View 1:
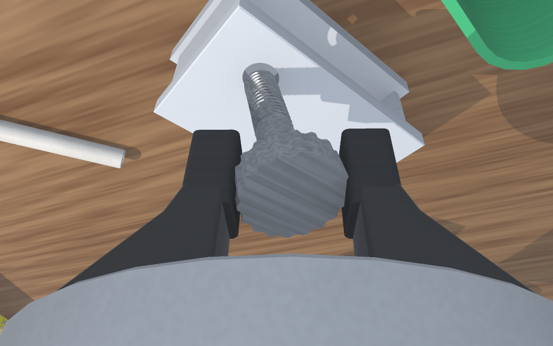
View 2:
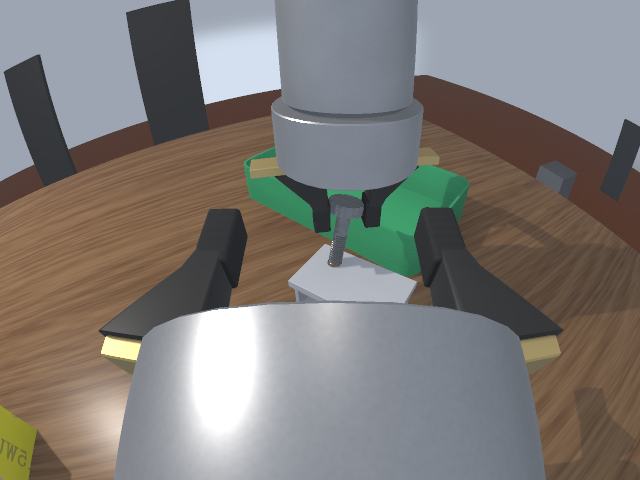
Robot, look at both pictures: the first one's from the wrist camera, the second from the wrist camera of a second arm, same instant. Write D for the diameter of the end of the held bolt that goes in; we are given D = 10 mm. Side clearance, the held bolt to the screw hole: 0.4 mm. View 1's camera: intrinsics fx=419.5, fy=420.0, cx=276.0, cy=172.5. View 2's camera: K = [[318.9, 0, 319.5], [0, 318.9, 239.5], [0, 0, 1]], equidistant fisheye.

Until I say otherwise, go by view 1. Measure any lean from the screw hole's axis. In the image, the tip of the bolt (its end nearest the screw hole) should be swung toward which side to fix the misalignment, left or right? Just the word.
right

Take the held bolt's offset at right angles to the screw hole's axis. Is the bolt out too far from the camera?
Yes

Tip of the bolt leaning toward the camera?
No

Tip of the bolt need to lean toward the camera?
Yes

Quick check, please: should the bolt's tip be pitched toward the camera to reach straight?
Yes
